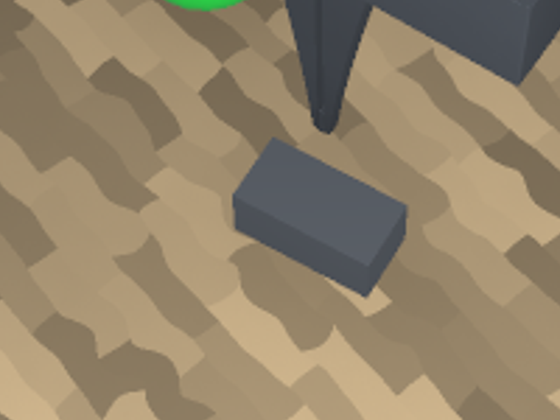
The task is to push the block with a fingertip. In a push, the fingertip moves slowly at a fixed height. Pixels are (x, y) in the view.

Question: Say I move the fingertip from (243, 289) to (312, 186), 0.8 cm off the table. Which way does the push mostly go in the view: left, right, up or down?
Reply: up

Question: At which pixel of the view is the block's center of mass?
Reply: (319, 217)

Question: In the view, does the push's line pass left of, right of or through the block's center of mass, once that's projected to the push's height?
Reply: Left of it

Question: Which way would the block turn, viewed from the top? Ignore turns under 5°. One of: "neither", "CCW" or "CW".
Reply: CW
